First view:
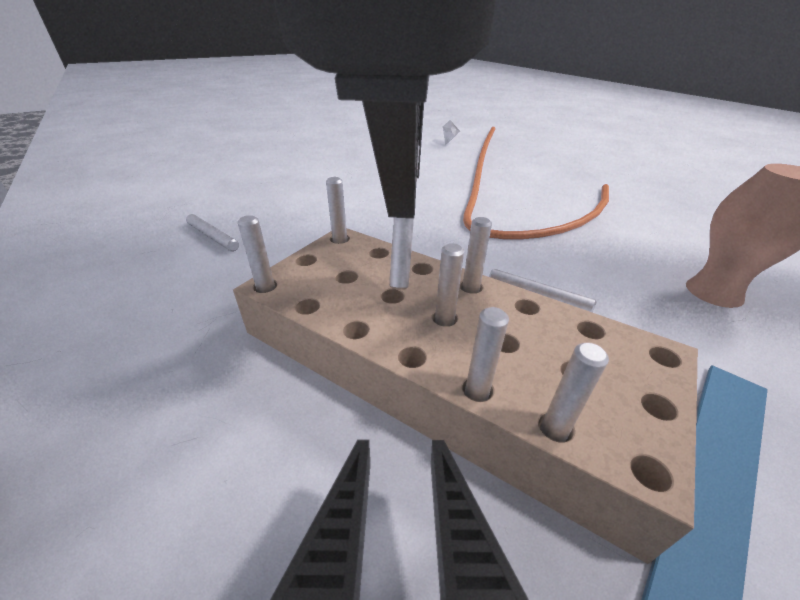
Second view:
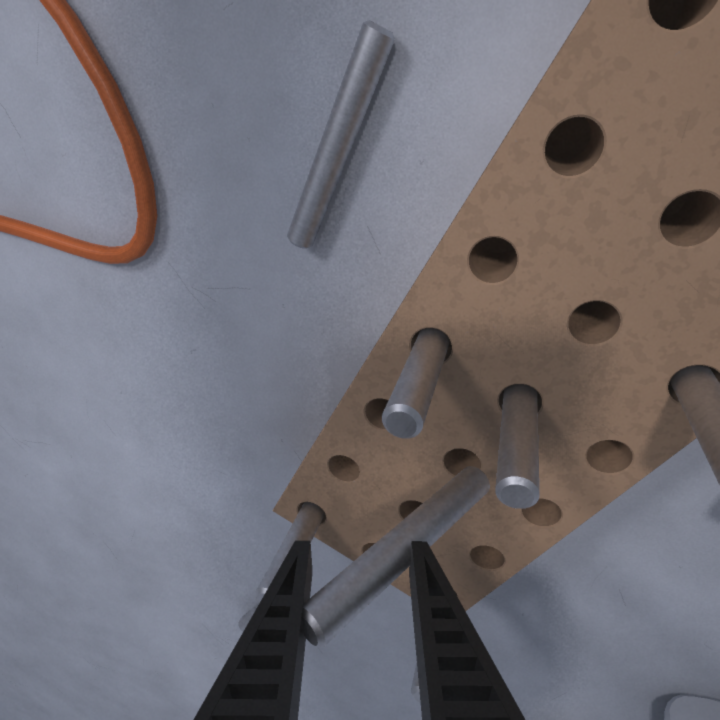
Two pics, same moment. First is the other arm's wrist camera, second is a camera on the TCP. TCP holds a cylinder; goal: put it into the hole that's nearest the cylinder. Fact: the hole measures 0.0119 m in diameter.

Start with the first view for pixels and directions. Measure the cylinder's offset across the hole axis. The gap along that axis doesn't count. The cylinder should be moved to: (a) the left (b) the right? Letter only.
a
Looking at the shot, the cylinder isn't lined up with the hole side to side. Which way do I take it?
Left
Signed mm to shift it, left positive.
3 mm
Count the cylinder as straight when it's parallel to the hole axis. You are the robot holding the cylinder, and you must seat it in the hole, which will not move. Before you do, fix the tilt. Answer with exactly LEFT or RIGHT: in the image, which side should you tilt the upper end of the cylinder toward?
LEFT
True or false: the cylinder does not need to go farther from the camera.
False
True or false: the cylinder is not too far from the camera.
True
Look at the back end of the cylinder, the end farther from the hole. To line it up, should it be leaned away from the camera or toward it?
Toward it
